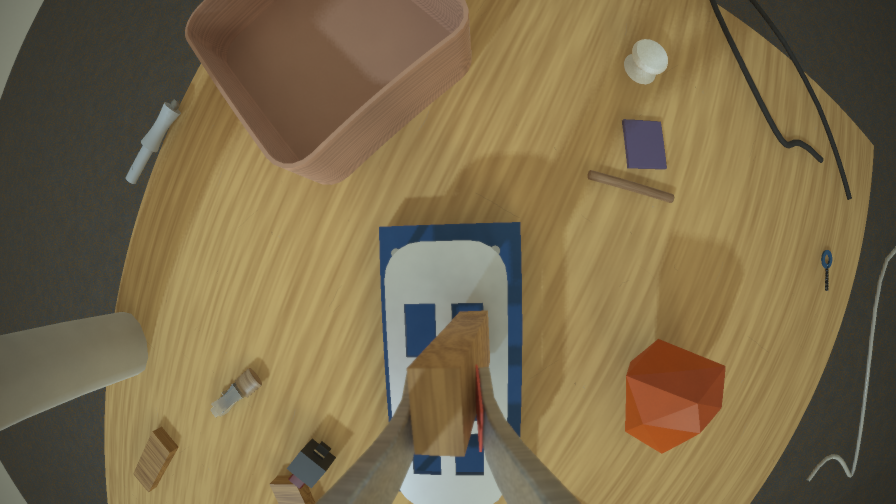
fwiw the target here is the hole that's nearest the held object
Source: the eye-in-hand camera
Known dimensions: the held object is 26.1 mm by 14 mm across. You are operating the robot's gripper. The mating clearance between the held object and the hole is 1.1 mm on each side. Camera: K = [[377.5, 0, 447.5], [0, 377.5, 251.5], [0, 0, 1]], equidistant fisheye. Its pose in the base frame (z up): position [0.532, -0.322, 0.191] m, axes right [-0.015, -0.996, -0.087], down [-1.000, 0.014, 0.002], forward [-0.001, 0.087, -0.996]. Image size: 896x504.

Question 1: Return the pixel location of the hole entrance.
(467, 330)
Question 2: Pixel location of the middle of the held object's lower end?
(475, 336)
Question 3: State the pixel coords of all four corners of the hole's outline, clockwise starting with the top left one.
(451, 303), (483, 302), (483, 357), (452, 357)
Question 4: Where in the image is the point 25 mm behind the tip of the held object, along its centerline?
(468, 349)
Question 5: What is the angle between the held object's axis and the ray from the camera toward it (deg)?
15
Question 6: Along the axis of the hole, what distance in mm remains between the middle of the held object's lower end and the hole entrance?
Hard to tell when looking along the axis: probably 0 to 18 mm. A side view would help.
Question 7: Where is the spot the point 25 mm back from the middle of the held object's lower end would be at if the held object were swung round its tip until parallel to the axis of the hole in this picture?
(474, 349)
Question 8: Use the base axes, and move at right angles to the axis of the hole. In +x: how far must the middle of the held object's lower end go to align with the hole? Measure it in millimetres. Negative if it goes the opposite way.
2.6
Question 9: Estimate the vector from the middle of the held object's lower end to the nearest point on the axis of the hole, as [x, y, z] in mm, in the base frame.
[2.6, 3.8, 0.0]
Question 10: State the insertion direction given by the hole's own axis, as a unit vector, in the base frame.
[0.00, 0.00, -1.00]
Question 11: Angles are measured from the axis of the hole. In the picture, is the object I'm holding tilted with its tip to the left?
No
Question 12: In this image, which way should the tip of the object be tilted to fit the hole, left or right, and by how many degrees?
Left, 5 degrees
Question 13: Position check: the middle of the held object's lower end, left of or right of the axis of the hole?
right
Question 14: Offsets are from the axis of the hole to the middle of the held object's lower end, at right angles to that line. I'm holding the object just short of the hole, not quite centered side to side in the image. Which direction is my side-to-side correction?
Leftward.
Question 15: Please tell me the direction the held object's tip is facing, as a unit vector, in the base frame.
[0.00, -0.09, -1.00]
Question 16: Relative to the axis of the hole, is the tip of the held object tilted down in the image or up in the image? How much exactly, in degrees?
0 deg
